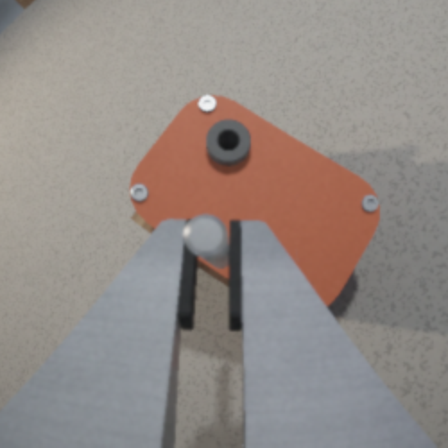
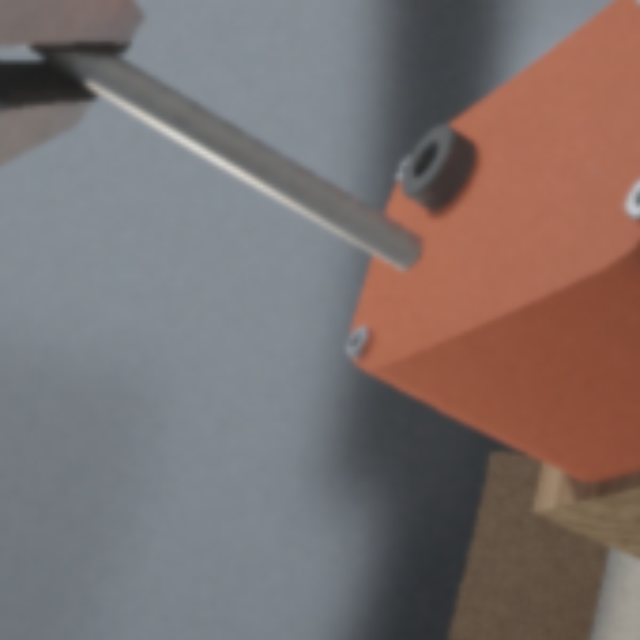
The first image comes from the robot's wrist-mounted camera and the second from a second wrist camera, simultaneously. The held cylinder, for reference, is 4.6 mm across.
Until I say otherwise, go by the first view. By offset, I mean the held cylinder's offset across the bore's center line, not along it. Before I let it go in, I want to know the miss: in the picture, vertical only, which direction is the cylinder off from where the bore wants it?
Down
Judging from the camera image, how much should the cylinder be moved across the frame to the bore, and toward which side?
1.7 mm toward the right
